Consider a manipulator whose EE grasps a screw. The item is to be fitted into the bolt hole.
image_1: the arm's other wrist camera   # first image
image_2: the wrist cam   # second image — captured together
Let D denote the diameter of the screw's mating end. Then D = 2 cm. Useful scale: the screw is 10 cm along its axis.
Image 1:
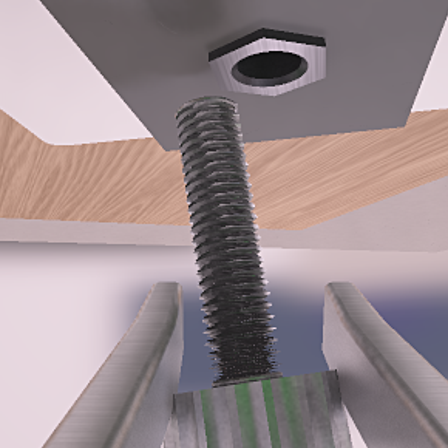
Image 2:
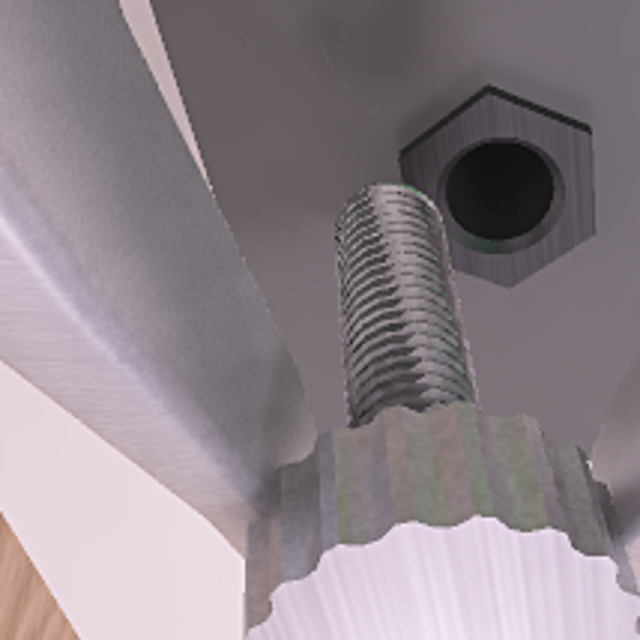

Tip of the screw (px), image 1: [206, 110]
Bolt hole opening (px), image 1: [269, 70]
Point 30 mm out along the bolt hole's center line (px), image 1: [276, 160]
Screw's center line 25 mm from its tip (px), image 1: [217, 186]
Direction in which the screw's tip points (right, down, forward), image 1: [-0.14, -0.94, 0.30]
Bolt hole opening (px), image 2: [500, 198]
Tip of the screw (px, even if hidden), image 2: [388, 231]
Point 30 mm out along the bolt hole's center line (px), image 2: [506, 296]
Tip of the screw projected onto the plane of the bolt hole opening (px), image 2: [390, 190]
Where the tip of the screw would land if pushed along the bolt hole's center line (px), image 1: [204, 71]

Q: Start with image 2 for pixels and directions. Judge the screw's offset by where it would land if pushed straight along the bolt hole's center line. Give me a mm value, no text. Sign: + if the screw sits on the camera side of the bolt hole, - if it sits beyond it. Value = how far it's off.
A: 1.8

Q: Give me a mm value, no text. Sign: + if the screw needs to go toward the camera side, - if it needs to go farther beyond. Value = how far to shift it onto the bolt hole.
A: -1.8

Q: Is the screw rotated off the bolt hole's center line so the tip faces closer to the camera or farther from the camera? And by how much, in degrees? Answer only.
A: 4° farther

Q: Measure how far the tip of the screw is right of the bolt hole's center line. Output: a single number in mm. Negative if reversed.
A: -20.4

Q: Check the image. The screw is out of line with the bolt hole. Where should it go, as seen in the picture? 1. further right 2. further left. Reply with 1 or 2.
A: 1

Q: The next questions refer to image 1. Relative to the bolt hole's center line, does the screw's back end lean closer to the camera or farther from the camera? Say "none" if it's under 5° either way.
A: none

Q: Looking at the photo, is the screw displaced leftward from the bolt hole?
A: Yes
